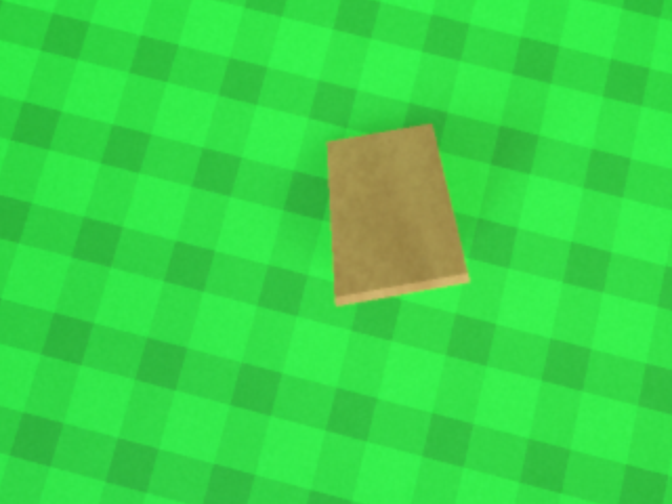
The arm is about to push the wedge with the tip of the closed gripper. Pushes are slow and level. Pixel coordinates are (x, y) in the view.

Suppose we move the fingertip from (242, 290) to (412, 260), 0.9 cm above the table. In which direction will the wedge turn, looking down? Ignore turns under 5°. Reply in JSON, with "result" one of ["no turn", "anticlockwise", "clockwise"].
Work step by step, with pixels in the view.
In the view, it goes mostly right.
The center of mass is at (394, 224).
The push's line passes below the center of mass.
Pushing right, below the center of mass, turns it counterclockwise.
Answer: {"result": "anticlockwise"}
